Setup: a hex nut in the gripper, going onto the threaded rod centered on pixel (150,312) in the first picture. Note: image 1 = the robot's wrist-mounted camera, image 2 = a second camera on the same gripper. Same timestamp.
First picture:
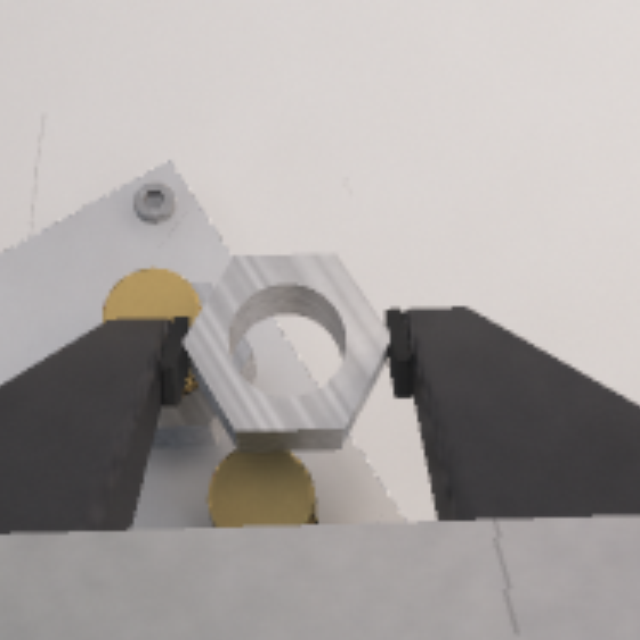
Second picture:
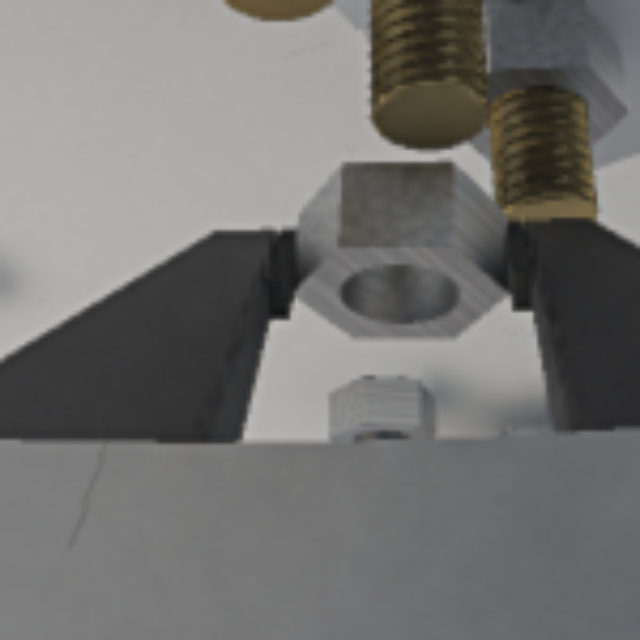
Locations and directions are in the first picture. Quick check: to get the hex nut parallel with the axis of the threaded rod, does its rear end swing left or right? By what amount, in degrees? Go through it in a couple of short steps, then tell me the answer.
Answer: Leading end at (287, 366)
10 mm back along its center line: (287, 340)
If it were straight, that would be at (283, 337)
The difference has a component of 2.9 px right
At about 9.46 px/mm, that's 2.9 / 9.46 = 0.3 mm
Its rear end leans asin(0.3 / 10) = 2° that way, so its leading end points left
=> Left, 2°
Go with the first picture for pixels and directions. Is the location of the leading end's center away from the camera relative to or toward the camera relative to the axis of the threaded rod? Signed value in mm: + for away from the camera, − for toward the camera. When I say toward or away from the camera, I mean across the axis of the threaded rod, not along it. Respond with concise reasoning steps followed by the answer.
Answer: The first picture: leading end at (287, 366), threaded rod at (150, 312)
The second picture: leading end at (402, 211), threaded rod at (547, 226)
Let g be the gap along the axis, d the offset away from the first picture's camera, and s the offset to the right in the first picture
s ≈ 13.5 mm
In the first picture it looks -11.5 mm out along the axis: 0.38 g + 0.92 d - 0.11 s = -11.5
In the second picture it looks -2.9 mm out along the axis: 0.87 g + 0.49 d + 0.08 s = -2.9
Solving: g = 2.0 mm, d = -11.7 mm
=> -11.7
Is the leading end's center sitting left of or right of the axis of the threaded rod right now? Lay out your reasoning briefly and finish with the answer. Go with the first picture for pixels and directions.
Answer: Leading end at (287, 366), threaded rod at (150, 312)
Gap along the axis ≈ 2.1 mm
Pushed straight on, it lands at (287, 372)
Its miss has a component of 117.1 px right
Scale that way ≈ 8.65 px/mm
Offset = 117.1 / 8.65 = 13.5 mm
=> Right
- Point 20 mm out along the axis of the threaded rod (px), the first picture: (124, 244)
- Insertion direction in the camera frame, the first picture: [0.05, 0.47, 0.88]
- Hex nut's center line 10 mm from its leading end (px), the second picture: (400, 293)
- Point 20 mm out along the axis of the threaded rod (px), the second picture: (561, 390)
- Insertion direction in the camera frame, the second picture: [-0.01, -0.79, 0.61]
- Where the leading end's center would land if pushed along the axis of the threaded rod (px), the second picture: (402, 195)
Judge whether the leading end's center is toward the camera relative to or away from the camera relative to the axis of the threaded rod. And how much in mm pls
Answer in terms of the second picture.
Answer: Toward, 8.5 mm
